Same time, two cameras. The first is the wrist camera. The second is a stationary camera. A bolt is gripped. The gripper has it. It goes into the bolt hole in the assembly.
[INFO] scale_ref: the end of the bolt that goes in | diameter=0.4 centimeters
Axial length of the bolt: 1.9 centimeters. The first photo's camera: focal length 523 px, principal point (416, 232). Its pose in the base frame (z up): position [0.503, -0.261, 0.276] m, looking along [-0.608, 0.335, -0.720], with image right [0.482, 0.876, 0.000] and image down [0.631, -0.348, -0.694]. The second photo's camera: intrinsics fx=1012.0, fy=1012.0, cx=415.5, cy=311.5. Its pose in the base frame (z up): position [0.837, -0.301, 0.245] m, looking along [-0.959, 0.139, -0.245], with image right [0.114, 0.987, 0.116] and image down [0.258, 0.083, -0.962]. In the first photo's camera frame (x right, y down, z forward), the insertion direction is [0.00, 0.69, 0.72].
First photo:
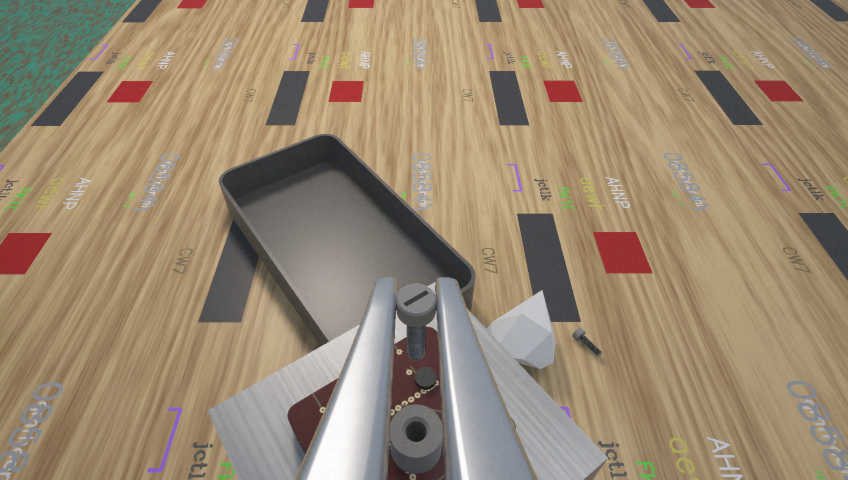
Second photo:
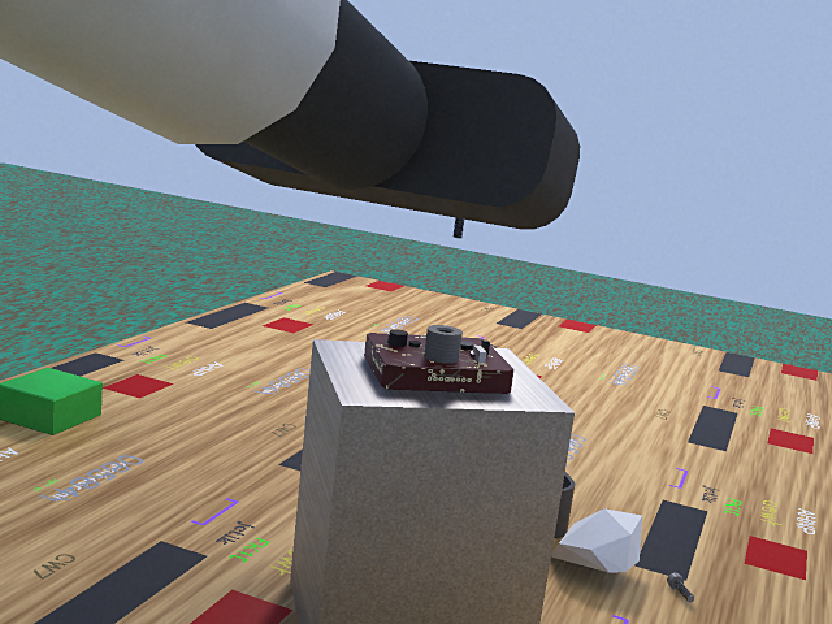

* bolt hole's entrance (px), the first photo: (416, 430)
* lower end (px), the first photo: (416, 352)
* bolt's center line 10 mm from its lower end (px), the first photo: (416, 326)
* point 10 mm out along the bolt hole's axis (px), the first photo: (416, 413)
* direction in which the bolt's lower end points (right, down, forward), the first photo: [0.00, 0.69, 0.72]
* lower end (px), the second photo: (457, 237)
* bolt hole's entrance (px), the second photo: (445, 329)
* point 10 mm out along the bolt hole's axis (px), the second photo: (448, 305)
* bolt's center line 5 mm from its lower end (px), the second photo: (459, 224)
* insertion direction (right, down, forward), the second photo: [-0.12, 0.96, 0.25]
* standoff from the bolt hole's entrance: 38 mm
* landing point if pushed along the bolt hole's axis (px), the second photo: (445, 329)
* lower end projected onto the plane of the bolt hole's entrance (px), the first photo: (416, 427)

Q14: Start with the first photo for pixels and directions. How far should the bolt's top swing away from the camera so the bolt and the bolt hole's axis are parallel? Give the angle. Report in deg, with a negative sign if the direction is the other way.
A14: 0
